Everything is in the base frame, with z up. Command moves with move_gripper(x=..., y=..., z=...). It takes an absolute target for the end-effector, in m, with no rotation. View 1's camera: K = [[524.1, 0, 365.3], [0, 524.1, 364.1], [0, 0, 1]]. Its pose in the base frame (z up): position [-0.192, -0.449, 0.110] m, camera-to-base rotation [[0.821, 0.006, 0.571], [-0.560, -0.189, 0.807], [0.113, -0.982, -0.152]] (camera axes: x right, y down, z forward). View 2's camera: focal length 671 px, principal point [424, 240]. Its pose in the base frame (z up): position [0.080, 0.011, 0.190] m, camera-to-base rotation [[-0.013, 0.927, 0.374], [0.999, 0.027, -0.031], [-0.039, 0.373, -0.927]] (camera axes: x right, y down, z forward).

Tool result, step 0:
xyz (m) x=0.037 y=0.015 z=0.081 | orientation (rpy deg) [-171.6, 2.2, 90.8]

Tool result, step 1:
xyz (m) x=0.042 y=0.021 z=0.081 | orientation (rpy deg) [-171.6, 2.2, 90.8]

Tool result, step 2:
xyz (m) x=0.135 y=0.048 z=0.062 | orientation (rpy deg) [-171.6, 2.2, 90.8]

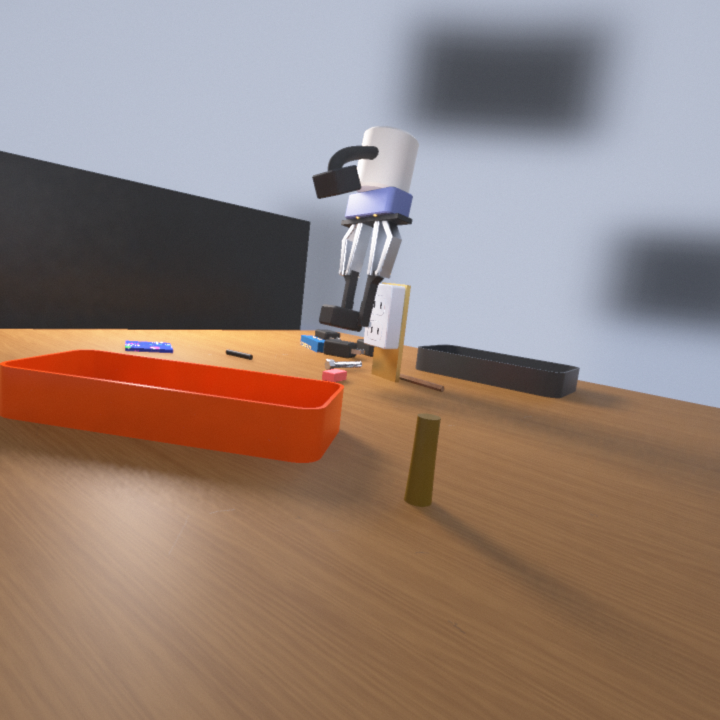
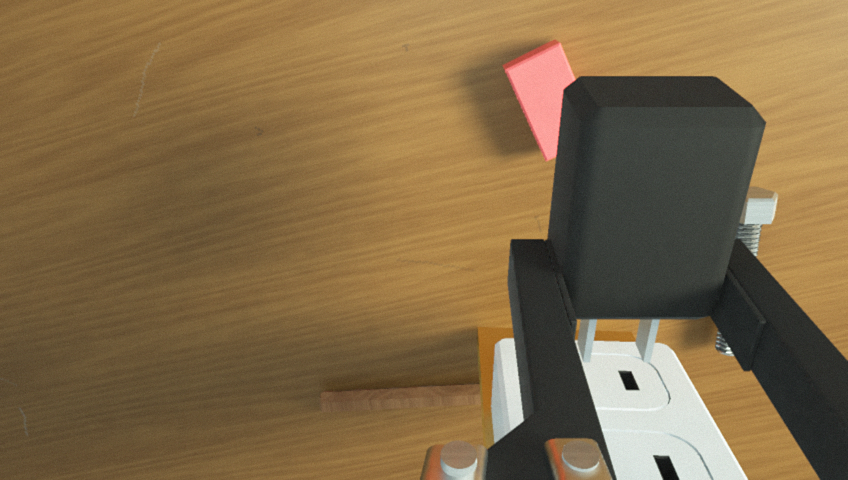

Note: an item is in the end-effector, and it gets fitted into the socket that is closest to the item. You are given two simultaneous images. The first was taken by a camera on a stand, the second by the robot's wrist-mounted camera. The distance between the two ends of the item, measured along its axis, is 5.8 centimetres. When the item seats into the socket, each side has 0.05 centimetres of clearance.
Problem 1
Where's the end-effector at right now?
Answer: x=0.135 y=0.048 z=0.062

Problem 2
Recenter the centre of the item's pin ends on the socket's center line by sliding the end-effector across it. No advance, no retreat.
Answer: move_gripper(x=0.135, y=0.048, z=0.056)

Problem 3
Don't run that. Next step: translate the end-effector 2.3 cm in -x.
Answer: move_gripper(x=0.112, y=0.048, z=0.062)
